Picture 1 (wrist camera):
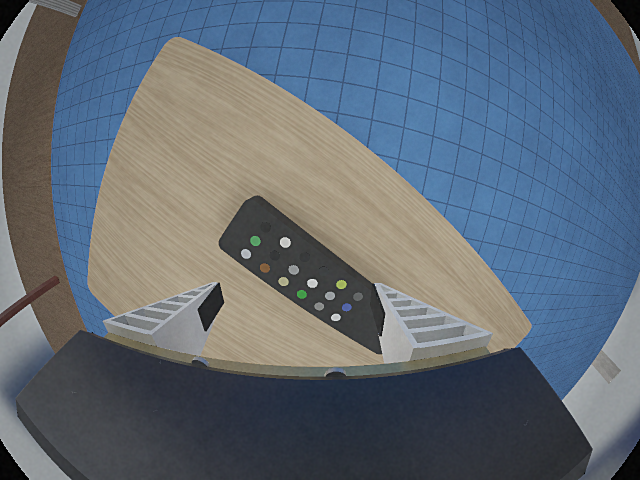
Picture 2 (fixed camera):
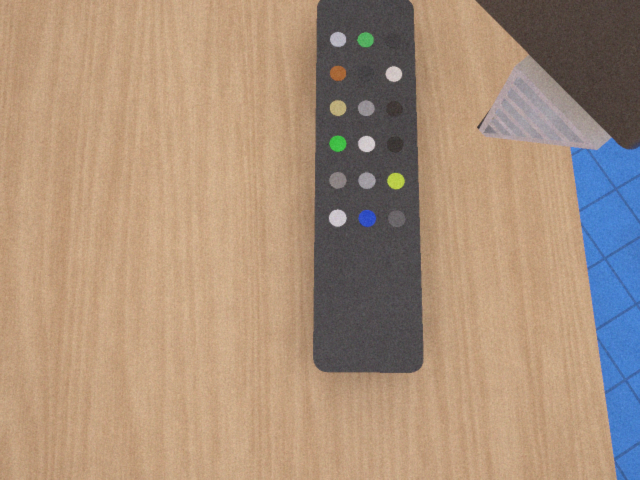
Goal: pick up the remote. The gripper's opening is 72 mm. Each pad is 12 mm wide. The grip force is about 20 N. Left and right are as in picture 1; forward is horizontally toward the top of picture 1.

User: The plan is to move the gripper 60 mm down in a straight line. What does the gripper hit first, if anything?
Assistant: The remote
